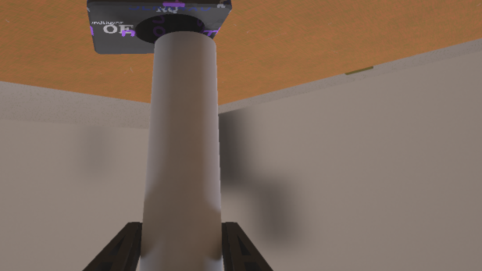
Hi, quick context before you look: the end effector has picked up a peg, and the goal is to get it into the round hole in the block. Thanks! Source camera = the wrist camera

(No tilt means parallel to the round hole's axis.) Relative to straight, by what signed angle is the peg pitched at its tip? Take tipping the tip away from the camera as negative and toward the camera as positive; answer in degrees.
-6°

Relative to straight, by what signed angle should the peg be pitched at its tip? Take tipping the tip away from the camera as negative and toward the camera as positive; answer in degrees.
+6°

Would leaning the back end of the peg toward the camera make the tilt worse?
Yes

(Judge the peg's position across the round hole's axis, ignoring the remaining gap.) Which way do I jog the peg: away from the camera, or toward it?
toward

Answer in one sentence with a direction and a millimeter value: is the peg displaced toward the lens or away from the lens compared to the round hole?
It is displaced 13.0 mm away from the lens.

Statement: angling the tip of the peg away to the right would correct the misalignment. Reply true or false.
false

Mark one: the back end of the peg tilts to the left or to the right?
left

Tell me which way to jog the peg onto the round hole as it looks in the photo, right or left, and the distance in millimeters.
Left, 6.6 millimeters
